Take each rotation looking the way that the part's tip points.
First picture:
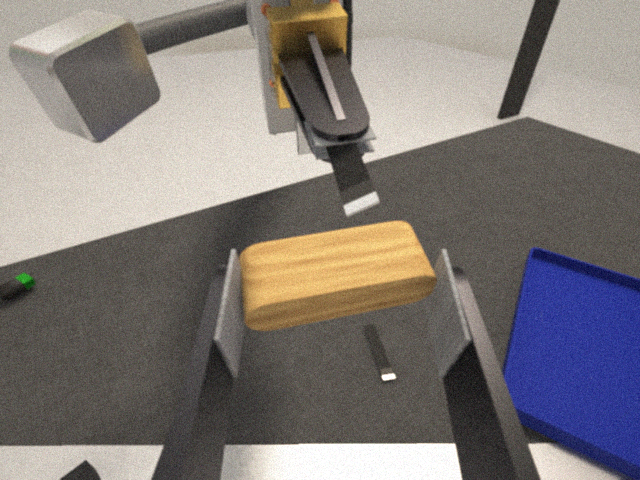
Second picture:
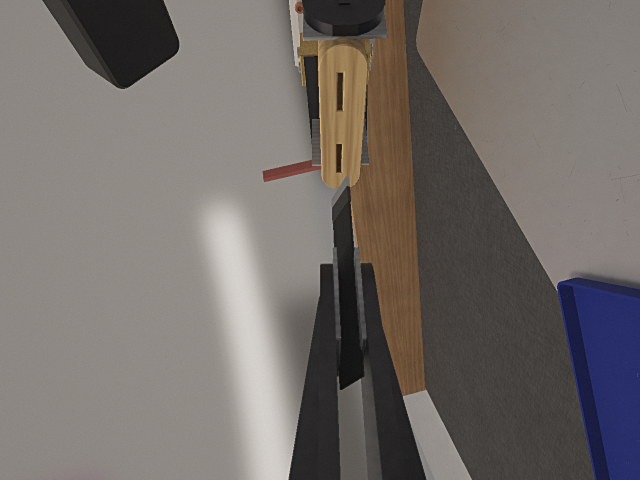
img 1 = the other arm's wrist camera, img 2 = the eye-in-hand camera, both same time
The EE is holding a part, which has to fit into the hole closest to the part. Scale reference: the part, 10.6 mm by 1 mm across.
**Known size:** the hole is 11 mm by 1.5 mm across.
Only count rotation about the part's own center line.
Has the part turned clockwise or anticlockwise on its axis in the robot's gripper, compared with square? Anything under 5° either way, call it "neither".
Clockwise
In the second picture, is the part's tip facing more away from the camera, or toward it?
Away
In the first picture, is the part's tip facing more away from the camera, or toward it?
Toward
